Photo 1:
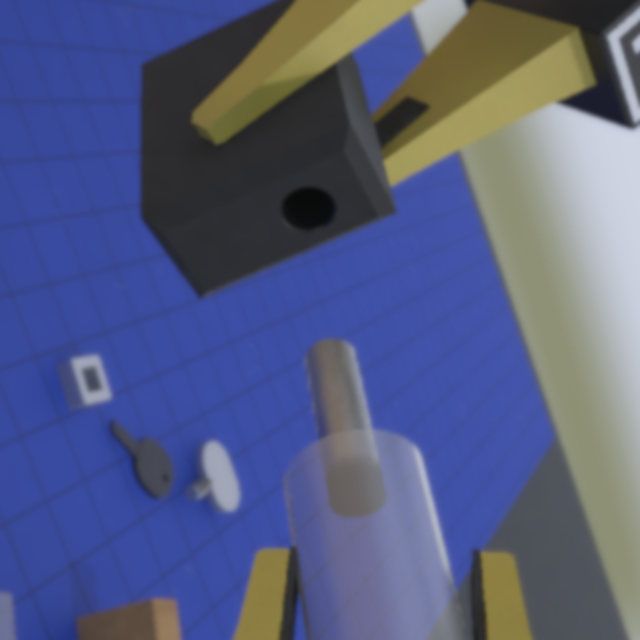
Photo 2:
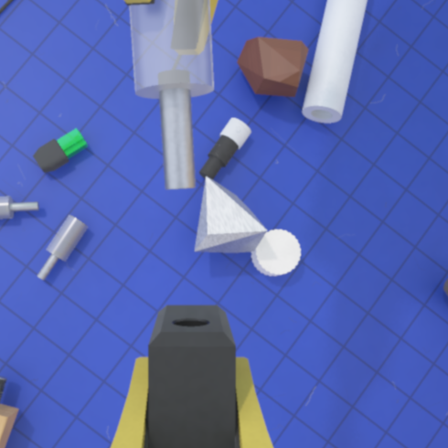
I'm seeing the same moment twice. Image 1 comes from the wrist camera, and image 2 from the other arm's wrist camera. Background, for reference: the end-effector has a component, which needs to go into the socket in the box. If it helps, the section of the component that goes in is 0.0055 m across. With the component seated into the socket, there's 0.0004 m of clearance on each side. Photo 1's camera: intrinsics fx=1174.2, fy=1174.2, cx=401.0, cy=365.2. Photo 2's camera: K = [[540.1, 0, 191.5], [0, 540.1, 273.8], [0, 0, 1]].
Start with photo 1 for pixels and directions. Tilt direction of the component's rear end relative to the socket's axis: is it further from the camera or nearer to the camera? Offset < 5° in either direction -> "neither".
neither

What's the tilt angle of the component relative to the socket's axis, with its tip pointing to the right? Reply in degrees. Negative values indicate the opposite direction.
-1.3

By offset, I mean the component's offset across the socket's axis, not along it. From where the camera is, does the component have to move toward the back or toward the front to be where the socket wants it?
front
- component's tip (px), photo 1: [329, 356]
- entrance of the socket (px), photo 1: [308, 210]
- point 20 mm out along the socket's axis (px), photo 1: [326, 317]
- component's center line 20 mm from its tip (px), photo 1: [359, 503]
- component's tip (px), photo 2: [180, 188]
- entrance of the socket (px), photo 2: [190, 322]
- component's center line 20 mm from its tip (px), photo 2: [173, 71]
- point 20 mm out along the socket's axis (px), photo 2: [190, 211]
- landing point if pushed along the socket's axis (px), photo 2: [180, 321]
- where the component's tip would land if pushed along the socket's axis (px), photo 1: [307, 224]
